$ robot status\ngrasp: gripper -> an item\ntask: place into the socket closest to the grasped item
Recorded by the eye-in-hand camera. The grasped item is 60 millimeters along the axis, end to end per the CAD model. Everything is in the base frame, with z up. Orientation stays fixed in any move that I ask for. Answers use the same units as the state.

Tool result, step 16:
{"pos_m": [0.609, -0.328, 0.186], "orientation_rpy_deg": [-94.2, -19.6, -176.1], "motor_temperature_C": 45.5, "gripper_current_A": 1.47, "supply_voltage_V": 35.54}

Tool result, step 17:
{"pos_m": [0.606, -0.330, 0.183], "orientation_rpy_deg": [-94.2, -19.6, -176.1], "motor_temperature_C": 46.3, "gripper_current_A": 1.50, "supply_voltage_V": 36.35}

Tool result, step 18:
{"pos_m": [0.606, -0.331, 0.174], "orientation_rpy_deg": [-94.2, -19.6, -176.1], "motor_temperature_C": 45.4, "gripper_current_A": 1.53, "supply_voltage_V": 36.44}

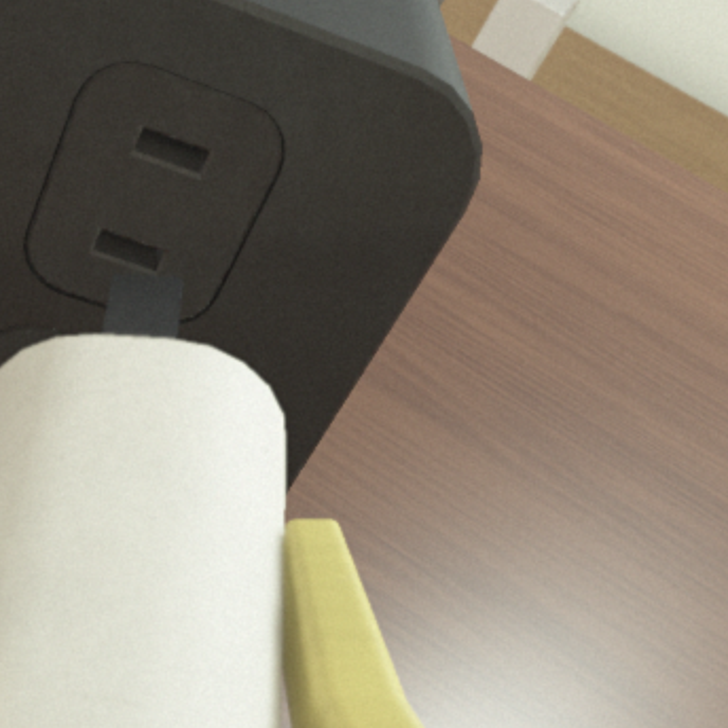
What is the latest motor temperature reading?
45.4 C

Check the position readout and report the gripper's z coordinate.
0.174 m

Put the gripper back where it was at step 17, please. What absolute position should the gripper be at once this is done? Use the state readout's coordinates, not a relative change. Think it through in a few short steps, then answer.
Now at [0.606, -0.331, 0.174]
Move by [0.000, 0.001, 0.009]
x: 0.606 + 0.000 = 0.606
y: -0.331 + 0.001 = -0.330
z: 0.174 + 0.009 = 0.183
Answer: [0.606, -0.330, 0.183]
